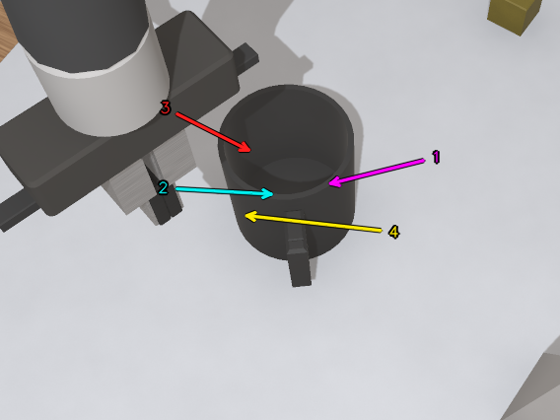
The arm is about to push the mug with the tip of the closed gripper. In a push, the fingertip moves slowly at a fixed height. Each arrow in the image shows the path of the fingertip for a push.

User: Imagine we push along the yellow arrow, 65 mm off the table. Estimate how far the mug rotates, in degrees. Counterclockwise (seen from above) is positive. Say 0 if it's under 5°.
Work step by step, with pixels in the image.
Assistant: The push goes from [380, 230] to [247, 215].
In the image, it goes mostly left.
The center of mass is at [292, 189]. Projected to the push's height, it's at [288, 162].
The push's line passes below the center of mass.
Pushing left, below the center of mass, turns it clockwise.
Answer: -32
